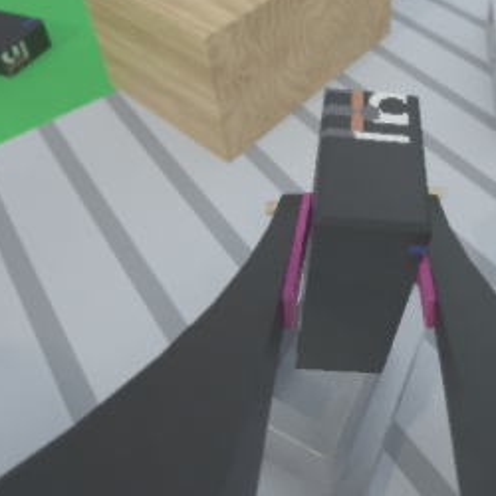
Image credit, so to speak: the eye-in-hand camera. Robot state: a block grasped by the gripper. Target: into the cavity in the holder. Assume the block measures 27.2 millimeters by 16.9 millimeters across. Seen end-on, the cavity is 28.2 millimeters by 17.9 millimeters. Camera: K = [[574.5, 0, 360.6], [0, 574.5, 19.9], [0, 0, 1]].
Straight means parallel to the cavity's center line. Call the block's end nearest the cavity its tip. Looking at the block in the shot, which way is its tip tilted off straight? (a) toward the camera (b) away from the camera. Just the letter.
b
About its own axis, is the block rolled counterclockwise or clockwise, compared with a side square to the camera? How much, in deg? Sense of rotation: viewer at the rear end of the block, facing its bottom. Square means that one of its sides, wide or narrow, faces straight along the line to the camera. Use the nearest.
counterclockwise, 10°
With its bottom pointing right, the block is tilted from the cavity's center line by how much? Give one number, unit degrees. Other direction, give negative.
-7
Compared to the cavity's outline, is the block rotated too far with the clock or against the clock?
against
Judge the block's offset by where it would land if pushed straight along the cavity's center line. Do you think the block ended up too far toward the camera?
Yes
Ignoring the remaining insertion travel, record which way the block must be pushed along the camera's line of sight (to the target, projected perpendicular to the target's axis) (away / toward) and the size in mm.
Away, 5.7 mm
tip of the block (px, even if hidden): (340, 303)
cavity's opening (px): (313, 346)
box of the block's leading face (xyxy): [299, 245, 376, 370]
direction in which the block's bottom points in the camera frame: [-0.13, 0.78, 0.61]
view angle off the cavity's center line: 27°
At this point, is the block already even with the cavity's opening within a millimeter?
no
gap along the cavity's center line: 27.6 mm
